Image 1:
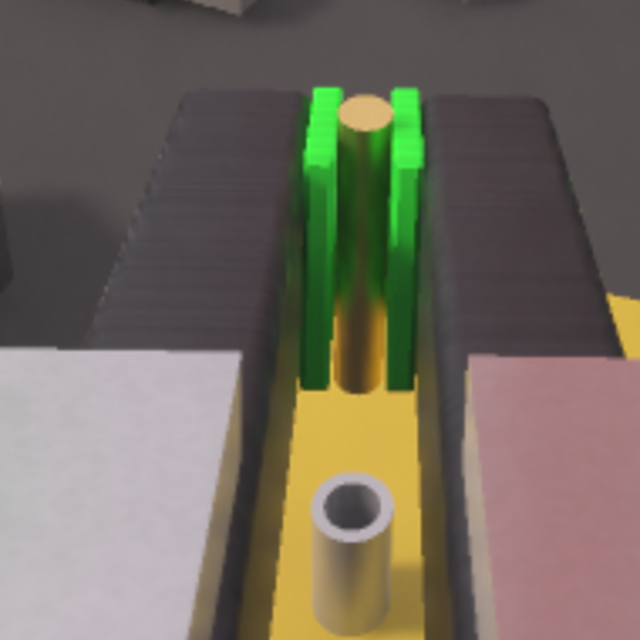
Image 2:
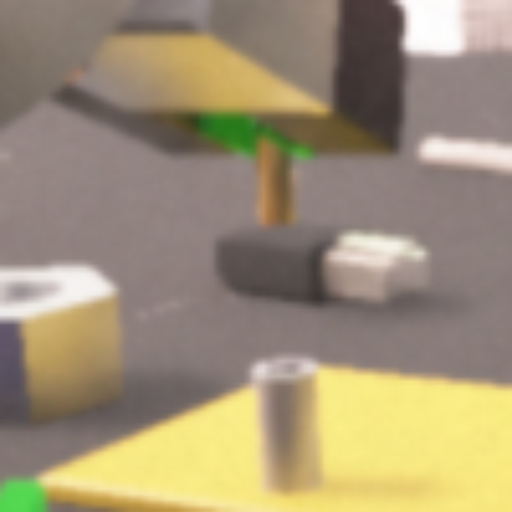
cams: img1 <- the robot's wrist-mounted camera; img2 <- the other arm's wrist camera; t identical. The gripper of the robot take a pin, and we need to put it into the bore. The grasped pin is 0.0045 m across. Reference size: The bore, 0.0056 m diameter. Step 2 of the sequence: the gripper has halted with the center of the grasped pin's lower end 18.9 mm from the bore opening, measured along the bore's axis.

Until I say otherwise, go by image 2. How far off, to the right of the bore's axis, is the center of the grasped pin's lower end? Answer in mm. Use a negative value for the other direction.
0.3
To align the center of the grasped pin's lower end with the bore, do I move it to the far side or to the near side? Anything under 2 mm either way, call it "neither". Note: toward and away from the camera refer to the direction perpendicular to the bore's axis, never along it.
neither
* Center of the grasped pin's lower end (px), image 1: (358, 375)
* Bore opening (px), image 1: (352, 506)
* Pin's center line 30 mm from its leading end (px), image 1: (365, 123)
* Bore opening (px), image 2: (285, 368)
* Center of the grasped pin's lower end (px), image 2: (278, 222)
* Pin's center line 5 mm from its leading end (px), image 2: (275, 183)
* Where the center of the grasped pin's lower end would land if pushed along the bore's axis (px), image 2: (287, 368)
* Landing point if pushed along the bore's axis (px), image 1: (355, 506)
